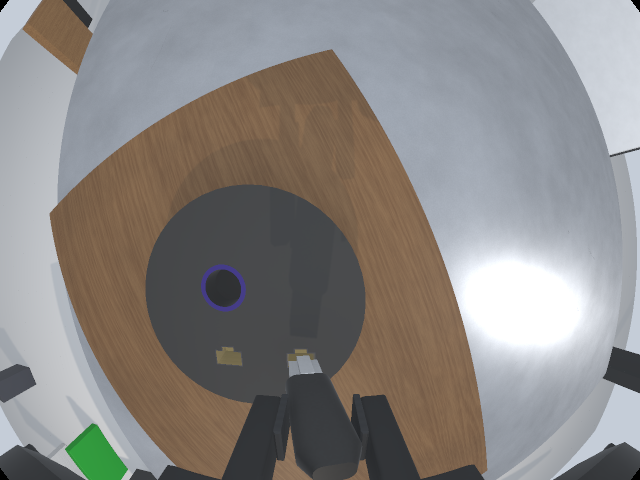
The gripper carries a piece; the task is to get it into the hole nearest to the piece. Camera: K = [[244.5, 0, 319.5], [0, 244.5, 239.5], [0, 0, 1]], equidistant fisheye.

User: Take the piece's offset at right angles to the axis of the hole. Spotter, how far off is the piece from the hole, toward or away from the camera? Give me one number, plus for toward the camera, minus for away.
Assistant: +1.7 mm
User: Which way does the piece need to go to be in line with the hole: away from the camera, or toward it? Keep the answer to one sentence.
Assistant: It needs to go away from the camera.
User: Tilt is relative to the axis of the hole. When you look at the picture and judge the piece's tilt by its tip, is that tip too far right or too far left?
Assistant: The tip is too far left.
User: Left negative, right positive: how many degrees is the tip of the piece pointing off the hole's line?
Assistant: -6°
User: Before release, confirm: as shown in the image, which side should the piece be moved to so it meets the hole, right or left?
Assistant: Left
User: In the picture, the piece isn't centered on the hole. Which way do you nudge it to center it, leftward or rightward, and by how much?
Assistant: Leftward, 0.7 mm
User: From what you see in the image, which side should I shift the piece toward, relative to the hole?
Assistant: The left
